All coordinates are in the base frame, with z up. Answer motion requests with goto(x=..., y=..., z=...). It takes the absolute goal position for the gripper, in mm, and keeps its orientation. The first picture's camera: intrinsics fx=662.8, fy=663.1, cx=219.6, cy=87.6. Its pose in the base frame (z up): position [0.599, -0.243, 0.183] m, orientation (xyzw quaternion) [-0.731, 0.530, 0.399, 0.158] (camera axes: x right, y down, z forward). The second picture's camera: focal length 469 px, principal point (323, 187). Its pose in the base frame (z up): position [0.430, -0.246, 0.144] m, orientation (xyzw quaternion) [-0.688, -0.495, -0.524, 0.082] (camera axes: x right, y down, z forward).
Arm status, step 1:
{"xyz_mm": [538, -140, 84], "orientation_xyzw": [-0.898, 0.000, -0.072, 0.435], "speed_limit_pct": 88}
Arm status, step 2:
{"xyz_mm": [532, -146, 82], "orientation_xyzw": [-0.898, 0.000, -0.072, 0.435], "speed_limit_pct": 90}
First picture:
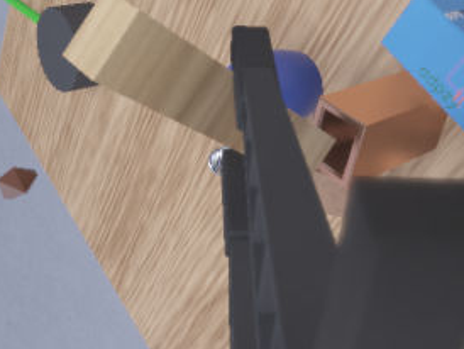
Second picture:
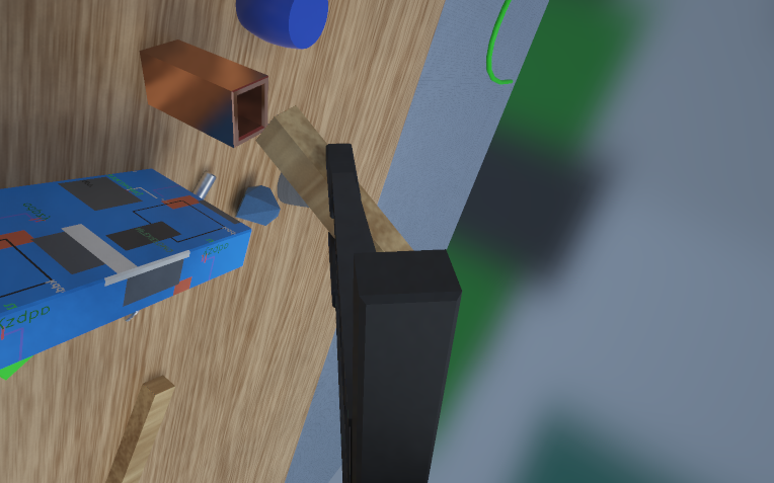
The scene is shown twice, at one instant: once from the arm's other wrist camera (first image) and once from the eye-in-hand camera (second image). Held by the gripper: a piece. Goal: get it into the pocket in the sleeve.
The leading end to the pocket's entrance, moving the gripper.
goto(x=532, y=-146, z=72)
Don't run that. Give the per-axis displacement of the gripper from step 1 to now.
[-6, -6, -2]
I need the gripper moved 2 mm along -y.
goto(x=532, y=-148, z=82)
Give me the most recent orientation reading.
[-0.898, 0.000, -0.072, 0.435]
